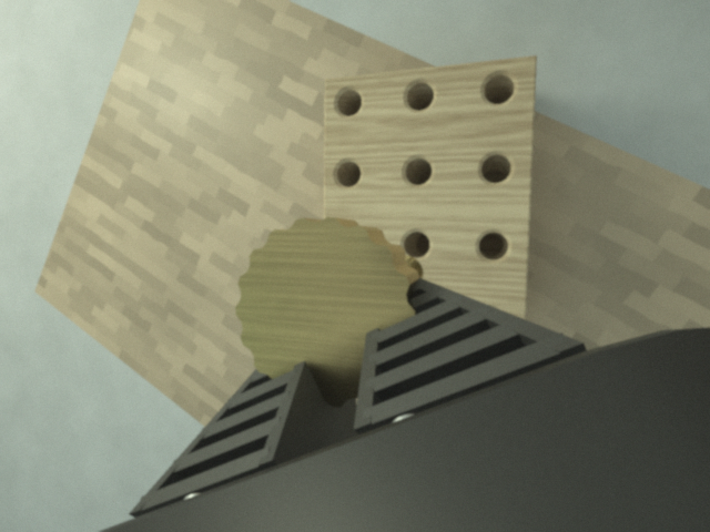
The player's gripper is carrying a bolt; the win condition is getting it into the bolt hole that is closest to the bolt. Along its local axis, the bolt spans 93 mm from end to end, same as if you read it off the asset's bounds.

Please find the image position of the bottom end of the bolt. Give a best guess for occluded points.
[405, 273]
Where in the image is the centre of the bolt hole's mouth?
[416, 244]
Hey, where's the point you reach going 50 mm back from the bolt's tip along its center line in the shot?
[374, 287]
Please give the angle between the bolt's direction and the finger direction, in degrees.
34 degrees
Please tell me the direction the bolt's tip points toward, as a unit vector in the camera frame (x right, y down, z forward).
[0.30, -0.07, 0.95]
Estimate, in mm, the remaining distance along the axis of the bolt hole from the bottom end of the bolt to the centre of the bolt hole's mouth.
Can't tell exactly when looking along the axis: probably 67 to 93 mm. A look from the side would help.
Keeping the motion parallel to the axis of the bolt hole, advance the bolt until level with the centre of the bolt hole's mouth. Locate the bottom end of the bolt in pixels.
[429, 262]
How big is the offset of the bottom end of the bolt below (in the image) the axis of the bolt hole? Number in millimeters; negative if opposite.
11
